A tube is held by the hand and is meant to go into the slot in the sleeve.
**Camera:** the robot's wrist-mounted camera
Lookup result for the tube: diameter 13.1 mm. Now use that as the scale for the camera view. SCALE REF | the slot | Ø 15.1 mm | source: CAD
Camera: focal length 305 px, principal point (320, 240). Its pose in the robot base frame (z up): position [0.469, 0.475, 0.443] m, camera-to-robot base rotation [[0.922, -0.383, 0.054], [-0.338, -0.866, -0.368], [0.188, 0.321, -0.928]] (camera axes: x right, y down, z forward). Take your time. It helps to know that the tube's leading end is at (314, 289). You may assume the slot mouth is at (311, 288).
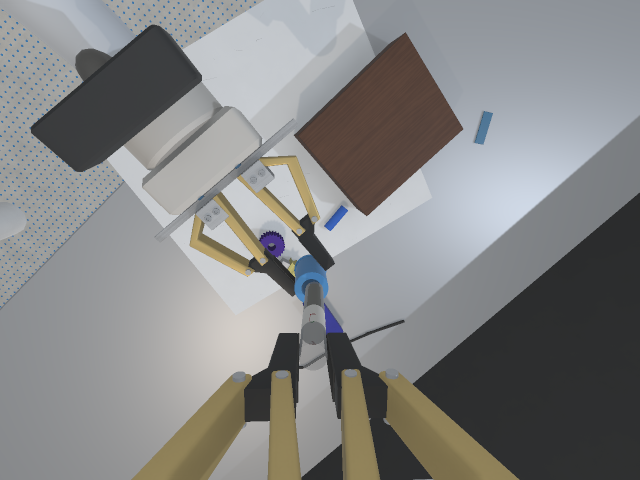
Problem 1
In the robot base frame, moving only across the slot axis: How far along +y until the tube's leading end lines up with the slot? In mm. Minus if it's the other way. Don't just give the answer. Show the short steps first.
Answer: Move right ≈ -2.0 mm, along [0.95, -0.29, 0.13]
Move farther from the camera ≈ 0.0 mm, along [-0.30, -0.95, 0.11]
y: -2.0 × -0.29 + 0.0 × -0.95 = 0.6 mm
=> 0.6
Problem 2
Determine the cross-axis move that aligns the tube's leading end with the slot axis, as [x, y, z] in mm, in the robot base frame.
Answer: [-1.9, 0.6, -0.3]
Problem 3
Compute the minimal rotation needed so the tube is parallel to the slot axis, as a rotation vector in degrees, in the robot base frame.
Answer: [4, 1, 0]
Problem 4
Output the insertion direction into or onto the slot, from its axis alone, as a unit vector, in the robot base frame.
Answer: [0.09, -0.15, -0.98]
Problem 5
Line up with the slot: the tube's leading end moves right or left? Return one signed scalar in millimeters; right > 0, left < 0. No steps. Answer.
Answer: -2.0
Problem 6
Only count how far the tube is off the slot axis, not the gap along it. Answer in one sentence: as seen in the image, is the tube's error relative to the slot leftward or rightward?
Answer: Its error is rightward.
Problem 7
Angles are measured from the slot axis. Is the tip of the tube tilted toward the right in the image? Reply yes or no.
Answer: yes
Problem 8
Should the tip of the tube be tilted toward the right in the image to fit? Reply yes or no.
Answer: no
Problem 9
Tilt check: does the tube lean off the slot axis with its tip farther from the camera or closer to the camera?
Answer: farther
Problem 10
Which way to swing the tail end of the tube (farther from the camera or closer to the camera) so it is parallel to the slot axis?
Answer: farther
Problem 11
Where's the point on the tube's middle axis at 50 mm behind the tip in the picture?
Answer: (313, 318)
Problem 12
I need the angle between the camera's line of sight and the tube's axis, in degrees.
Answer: 19°
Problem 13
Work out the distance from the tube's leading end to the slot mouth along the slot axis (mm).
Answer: 2.7 mm
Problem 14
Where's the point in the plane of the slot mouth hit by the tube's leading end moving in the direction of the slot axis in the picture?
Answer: (314, 288)
